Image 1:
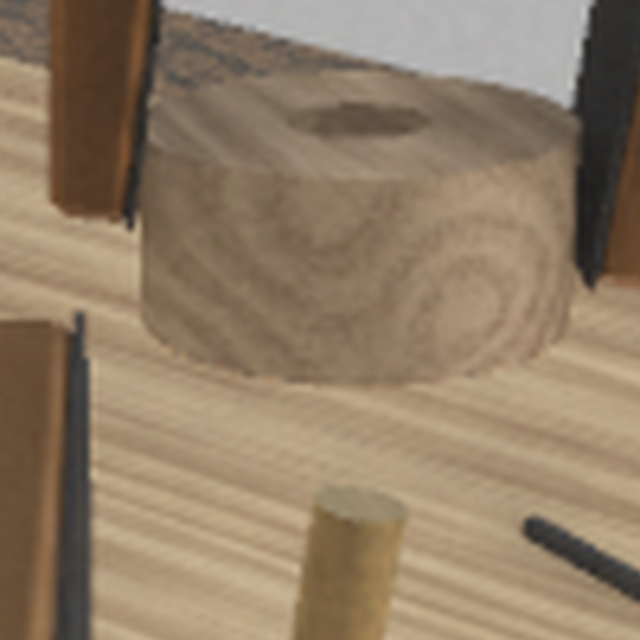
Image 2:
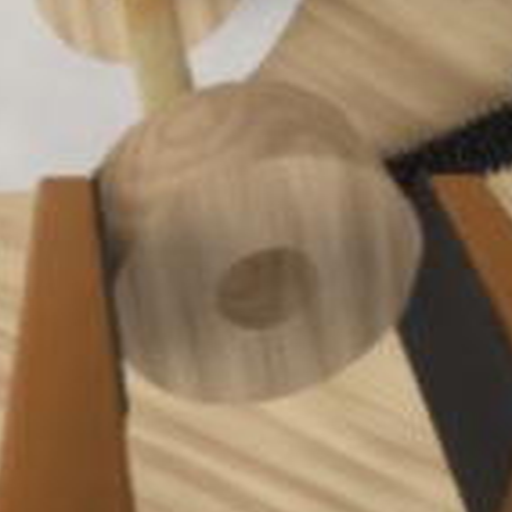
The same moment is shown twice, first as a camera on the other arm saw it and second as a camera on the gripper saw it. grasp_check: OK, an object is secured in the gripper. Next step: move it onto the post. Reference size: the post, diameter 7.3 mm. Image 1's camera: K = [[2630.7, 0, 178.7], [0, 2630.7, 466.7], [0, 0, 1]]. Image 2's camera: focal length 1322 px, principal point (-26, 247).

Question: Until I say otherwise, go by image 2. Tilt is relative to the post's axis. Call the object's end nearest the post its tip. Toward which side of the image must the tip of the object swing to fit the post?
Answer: Right

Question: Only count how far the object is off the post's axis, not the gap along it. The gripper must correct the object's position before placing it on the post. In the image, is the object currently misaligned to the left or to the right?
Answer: To the right

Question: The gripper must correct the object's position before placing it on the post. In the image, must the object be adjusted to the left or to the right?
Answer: To the left

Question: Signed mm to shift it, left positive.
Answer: 3.3 mm
